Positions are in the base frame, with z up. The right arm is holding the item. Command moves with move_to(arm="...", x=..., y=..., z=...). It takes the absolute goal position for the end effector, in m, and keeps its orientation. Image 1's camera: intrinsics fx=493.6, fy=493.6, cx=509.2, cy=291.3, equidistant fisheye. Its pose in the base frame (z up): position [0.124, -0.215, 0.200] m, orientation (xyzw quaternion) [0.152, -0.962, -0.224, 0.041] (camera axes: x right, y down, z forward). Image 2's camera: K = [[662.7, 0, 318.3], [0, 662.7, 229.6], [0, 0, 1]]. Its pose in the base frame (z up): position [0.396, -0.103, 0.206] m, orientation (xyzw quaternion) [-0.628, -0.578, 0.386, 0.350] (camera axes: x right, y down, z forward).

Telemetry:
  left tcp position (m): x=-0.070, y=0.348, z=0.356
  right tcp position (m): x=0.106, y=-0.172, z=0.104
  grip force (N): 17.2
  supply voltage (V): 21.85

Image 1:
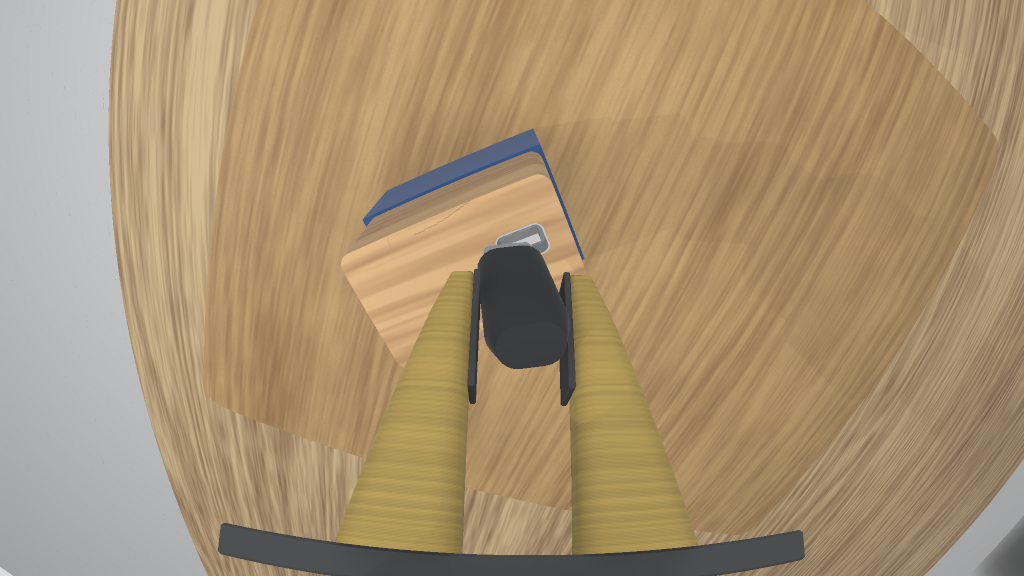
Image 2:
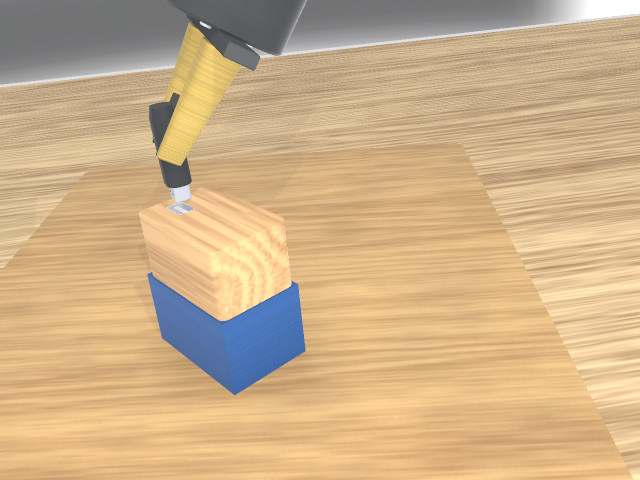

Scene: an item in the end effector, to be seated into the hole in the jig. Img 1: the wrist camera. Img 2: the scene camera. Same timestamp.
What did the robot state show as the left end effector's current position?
x=-0.070, y=0.348, z=0.356
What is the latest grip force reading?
17.2 N
